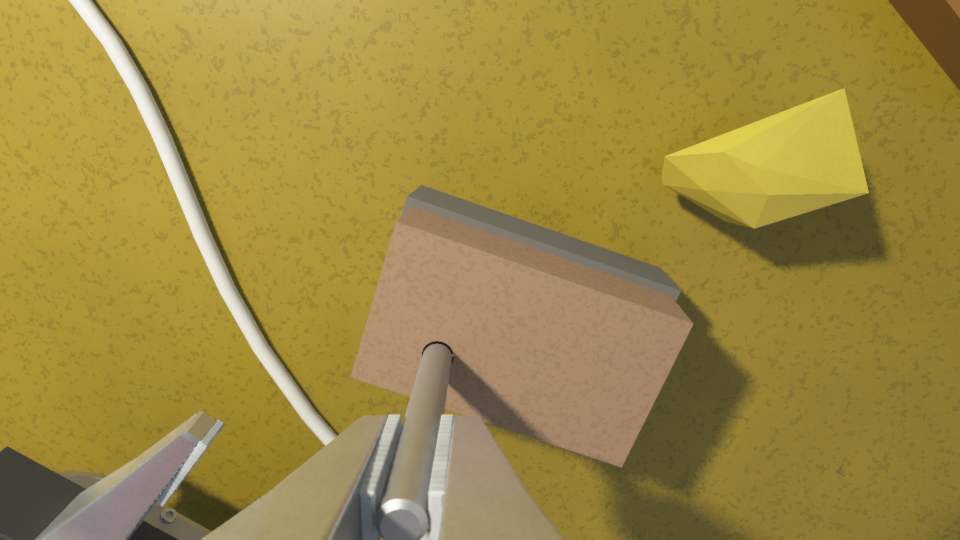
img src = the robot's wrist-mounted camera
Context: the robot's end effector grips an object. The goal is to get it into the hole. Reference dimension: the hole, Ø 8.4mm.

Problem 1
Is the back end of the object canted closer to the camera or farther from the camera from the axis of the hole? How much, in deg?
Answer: Closer, 6°
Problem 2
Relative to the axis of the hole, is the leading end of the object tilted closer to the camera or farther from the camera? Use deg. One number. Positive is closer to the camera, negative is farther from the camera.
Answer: -6
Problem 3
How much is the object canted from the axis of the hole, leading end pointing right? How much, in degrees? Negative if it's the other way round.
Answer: -2
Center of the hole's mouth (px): [437, 356]
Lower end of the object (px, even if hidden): [437, 356]
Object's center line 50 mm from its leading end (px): [414, 464]
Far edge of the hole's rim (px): [433, 369]
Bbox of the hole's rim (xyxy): [421, 341, 453, 370]
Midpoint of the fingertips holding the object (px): [421, 437]
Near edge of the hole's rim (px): [442, 342]
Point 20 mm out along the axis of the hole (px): [425, 395]
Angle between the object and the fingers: 3°
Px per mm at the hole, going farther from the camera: 3.5
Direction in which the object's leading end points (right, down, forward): [0.00, -0.20, 0.98]
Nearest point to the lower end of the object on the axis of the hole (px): [437, 356]
